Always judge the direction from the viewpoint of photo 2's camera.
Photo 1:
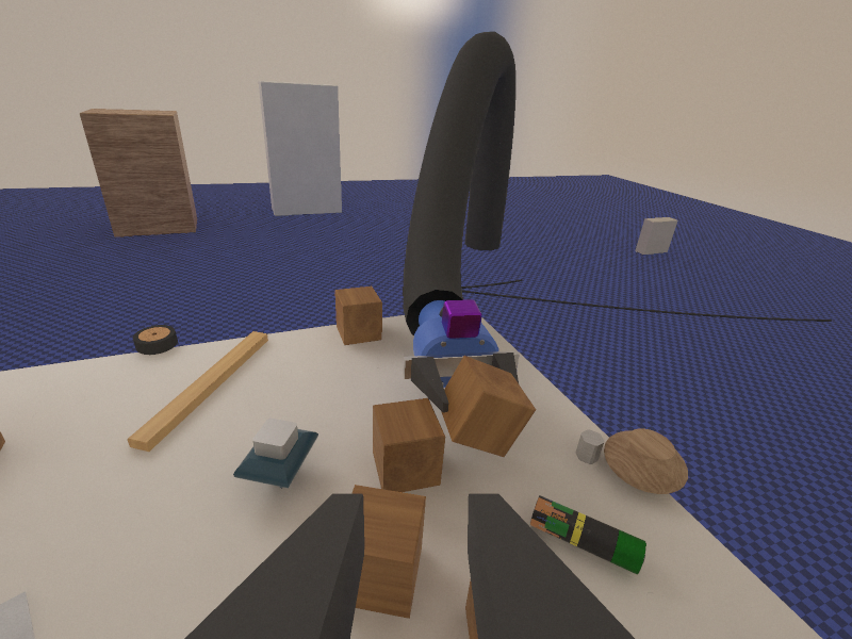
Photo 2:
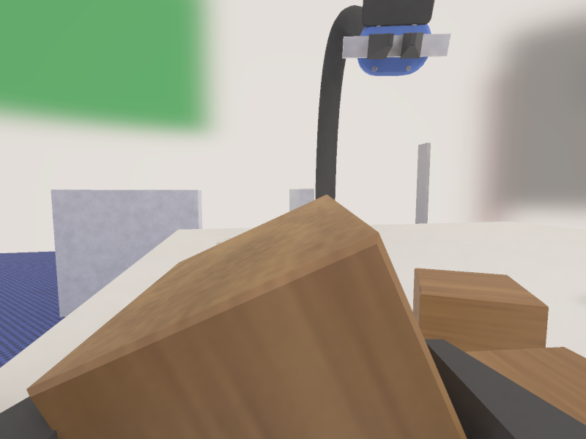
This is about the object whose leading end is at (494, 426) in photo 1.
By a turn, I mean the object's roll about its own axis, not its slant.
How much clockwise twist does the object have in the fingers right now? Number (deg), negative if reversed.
-25

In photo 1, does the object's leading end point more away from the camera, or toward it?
toward

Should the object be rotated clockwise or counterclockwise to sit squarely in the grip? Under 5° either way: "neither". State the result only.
clockwise
